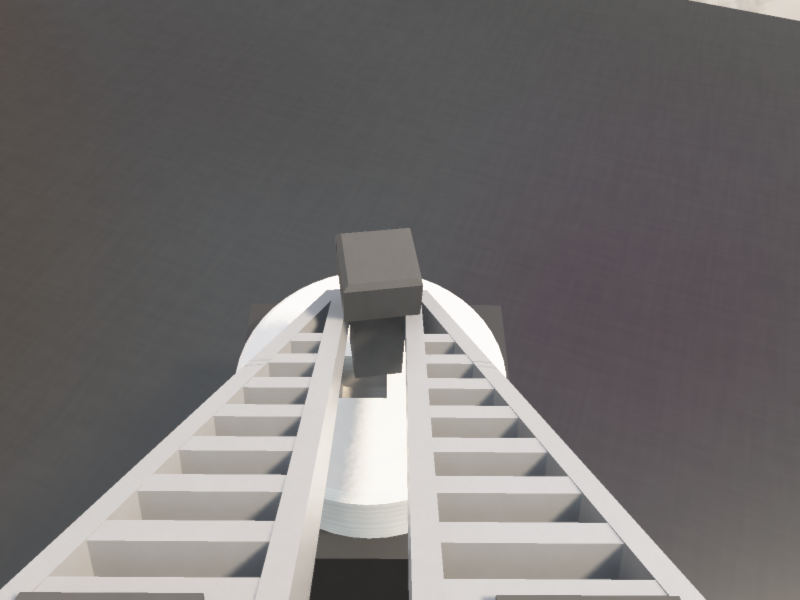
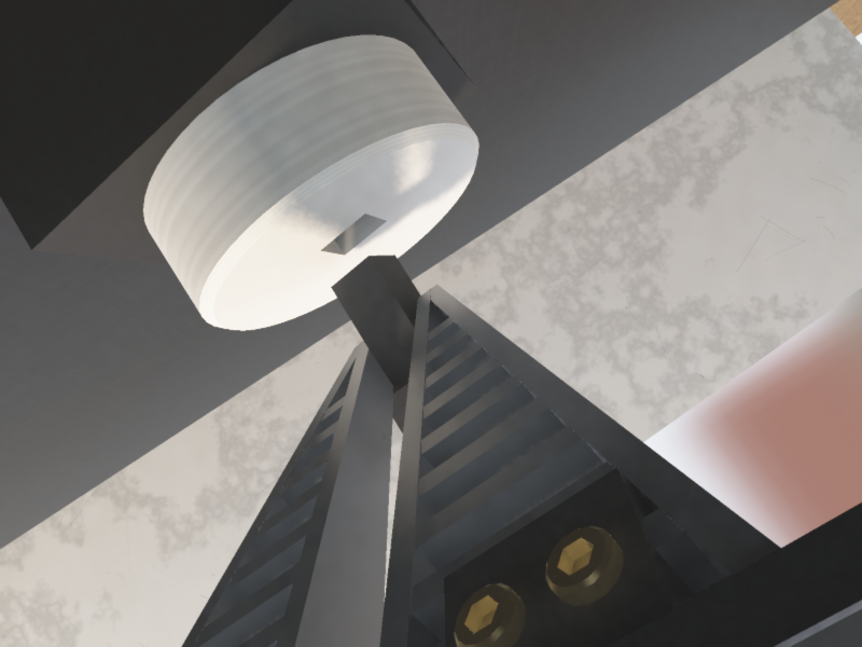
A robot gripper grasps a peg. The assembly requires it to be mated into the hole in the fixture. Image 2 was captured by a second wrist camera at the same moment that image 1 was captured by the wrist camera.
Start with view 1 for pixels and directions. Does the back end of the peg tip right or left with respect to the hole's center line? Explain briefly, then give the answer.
Tip at [375, 356]
30 mm back along its center line: [377, 266]
If it were straight, that would be at [371, 266]
The difference has a component of 5.9 px right
At about 5.39 px/mm, that's 5.9 / 5.39 = 1.1 mm
Its back end leans asin(1.1 / 30) = 2° that way, so its tip points left
So: right

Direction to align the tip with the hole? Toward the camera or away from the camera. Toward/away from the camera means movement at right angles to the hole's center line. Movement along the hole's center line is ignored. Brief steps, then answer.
View 1: tip at [375, 356], hole at [362, 376]
View 2: tip at [363, 270], hole at [354, 235]
Let g be the gap along the axis, d the offset away from view 1's camera, and s the offset to the right in view 1
s ≈ 3.1 mm
In view 1 it looks 4.3 mm out along the axis: 0.53 g + 0.85 d - 0.02 s = 4.3
In view 2 it looks 6.4 mm out along the axis: 0.95 g + 0.3 d + 0.11 s = 6.4
Solving: g = 5.9 mm, d = 1.4 mm
So: toward

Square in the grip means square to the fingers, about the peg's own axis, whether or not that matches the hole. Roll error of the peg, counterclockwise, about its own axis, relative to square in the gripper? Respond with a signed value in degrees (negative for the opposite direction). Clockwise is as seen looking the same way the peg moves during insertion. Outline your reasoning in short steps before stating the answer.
Across its tip, its midline runs from [352, 358] to [398, 353]
Square in the fingers, that would run from [352, 355] to [398, 356]
So it's rolled about 9° counterclockwise
So: 9

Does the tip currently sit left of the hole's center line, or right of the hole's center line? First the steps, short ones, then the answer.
Tip at [375, 356], hole at [362, 376]
Gap along the axis ≈ 6.0 mm
Pushed straight in, it lands at [375, 370]
Its miss has a component of 13.5 px right
Scale that way ≈ 4.42 px/mm
Offset = 13.5 / 4.42 = 3.1 mm
So: right

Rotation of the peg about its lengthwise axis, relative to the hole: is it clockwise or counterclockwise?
counterclockwise

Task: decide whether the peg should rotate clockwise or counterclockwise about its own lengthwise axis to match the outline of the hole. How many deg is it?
9 degrees clockwise

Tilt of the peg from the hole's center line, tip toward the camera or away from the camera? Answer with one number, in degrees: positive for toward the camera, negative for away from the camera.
0
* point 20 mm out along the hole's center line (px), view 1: [359, 324]
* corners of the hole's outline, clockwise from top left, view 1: [339, 356], [387, 356], [386, 398], [336, 397]
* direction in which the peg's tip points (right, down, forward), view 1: [-0.04, 0.62, 0.79]
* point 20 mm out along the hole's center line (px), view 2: [413, 321]
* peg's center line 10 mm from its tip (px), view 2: [390, 314]
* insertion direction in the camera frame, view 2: [-0.56, -0.81, 0.17]
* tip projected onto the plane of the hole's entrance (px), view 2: [346, 245]

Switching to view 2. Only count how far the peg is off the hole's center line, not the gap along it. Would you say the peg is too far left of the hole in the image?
Yes

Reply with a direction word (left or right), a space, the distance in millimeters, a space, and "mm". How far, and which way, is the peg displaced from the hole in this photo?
left 2.4 mm
